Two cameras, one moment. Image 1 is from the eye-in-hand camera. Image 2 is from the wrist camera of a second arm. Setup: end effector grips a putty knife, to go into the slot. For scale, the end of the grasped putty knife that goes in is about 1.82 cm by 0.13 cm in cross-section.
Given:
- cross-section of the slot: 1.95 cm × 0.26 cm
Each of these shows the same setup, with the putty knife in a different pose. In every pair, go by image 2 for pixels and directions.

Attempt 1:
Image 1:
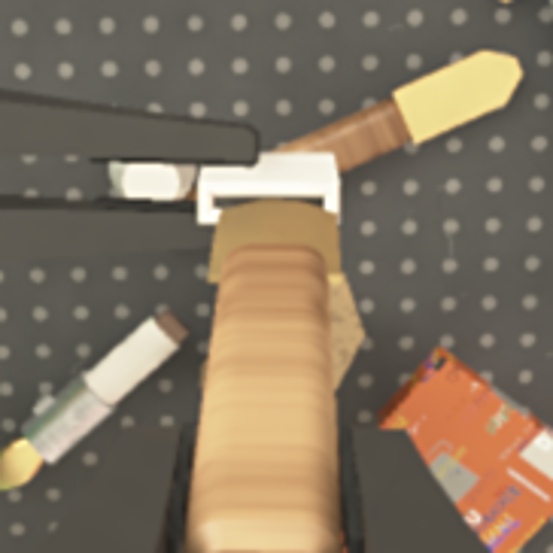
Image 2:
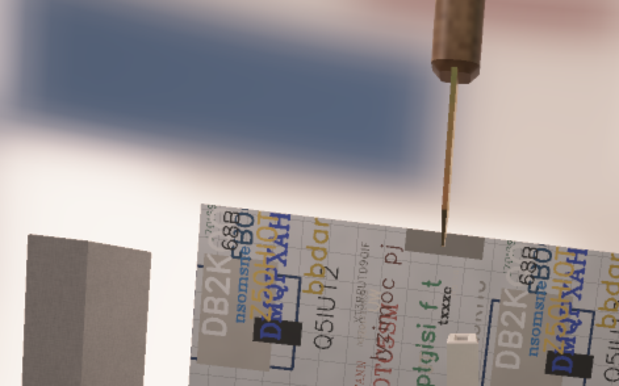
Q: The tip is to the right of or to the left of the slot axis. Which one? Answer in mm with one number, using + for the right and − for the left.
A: -5
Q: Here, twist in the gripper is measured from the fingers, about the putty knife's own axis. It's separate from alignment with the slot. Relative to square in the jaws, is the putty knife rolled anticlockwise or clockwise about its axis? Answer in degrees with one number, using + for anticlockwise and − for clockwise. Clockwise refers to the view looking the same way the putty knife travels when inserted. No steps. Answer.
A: 0
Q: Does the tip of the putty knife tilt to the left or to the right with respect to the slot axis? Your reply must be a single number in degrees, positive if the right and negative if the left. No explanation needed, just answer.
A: -4
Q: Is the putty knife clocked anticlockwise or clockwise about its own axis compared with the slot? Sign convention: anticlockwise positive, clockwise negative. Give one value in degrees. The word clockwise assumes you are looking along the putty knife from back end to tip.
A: 0
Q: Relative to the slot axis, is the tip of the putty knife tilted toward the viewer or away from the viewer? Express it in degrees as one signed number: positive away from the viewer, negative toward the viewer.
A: 1
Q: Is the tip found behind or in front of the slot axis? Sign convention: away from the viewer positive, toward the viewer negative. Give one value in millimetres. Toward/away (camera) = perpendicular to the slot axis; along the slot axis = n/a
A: 2
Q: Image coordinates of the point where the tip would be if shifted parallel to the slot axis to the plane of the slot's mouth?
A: (443, 336)

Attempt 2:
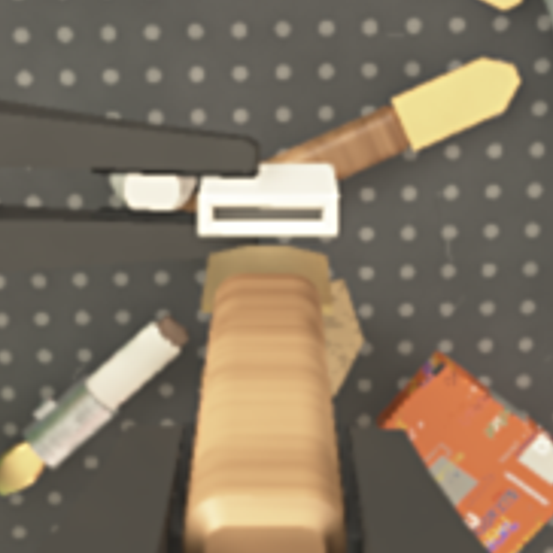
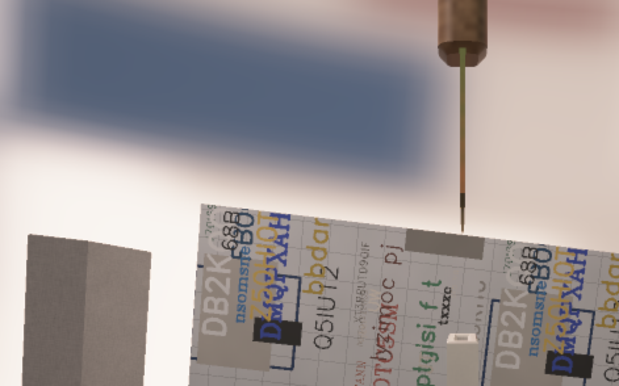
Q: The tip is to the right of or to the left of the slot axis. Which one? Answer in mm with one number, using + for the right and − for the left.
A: 0
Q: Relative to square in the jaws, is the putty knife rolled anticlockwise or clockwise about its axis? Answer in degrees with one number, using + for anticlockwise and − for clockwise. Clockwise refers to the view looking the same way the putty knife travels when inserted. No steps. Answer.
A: 0
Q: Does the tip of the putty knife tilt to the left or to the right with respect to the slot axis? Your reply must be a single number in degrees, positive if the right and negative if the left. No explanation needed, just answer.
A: 0
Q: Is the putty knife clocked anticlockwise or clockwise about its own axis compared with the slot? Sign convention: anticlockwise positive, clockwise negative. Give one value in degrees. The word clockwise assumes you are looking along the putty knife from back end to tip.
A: 0
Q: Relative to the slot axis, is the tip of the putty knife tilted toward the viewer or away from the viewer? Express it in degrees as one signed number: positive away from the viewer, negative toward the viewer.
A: 0
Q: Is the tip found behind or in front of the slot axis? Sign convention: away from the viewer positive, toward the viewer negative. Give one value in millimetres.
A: 0
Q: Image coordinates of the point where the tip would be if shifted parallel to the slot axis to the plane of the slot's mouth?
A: (462, 337)

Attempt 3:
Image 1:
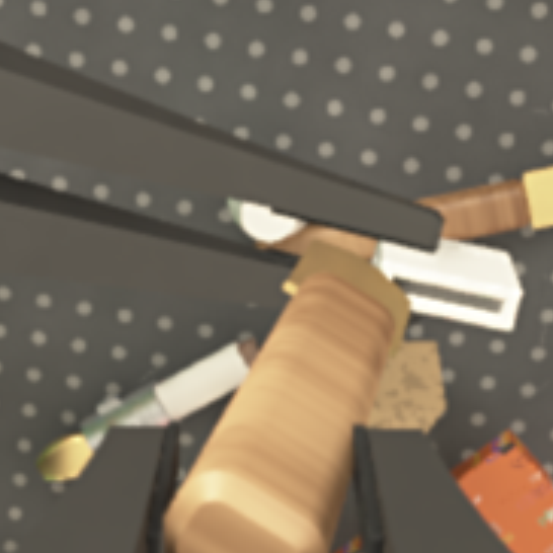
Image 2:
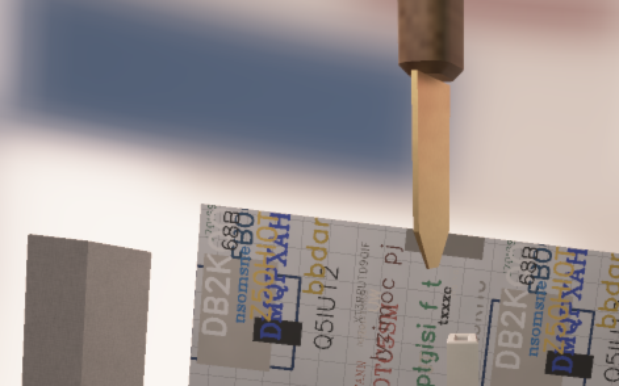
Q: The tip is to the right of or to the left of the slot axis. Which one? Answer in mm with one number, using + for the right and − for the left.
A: -7
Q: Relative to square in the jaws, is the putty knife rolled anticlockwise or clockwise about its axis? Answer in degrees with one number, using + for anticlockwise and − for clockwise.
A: -31
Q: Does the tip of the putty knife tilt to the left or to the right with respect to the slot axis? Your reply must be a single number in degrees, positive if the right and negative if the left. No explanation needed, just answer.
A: 0
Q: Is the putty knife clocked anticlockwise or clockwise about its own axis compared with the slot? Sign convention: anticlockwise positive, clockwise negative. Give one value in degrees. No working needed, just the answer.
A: -19
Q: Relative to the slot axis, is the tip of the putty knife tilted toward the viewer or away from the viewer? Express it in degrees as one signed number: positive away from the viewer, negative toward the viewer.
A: 5
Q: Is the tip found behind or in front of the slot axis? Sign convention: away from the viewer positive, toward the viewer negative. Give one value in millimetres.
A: -15
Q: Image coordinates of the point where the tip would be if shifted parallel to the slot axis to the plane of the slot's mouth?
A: (433, 342)

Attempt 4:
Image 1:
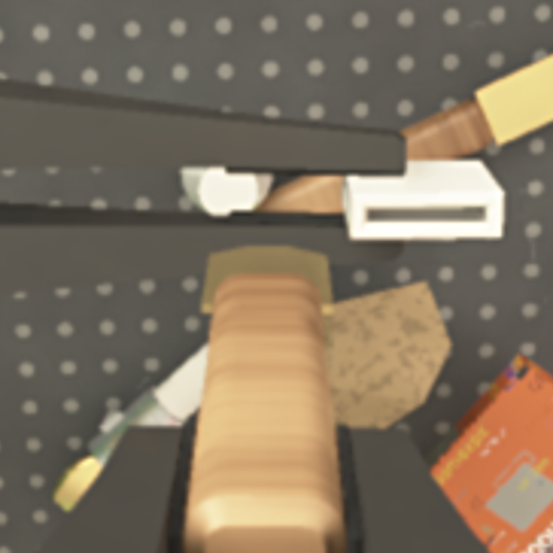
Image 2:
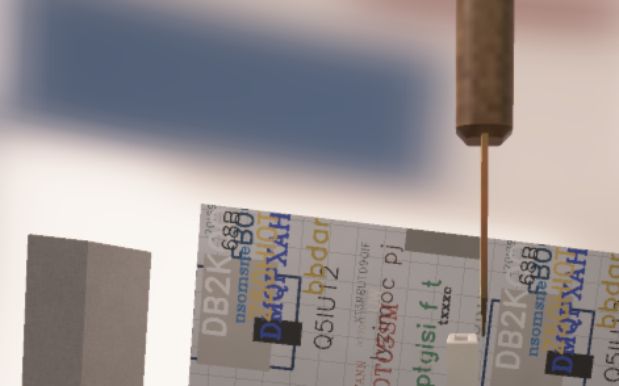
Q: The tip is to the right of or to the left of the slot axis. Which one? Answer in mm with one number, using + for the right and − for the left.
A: 5
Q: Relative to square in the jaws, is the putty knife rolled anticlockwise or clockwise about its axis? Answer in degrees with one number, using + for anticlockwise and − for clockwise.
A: 0
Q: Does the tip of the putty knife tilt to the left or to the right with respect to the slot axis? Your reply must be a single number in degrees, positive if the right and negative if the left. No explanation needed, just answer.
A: 0
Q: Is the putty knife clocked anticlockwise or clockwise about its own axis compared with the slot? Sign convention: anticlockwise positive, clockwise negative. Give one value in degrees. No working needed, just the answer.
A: -1
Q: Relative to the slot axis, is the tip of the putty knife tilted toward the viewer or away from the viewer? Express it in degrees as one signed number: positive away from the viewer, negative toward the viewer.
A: 1
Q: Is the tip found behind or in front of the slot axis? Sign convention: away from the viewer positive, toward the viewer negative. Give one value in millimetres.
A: -25
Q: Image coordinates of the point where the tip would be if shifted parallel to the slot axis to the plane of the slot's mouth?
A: (483, 347)
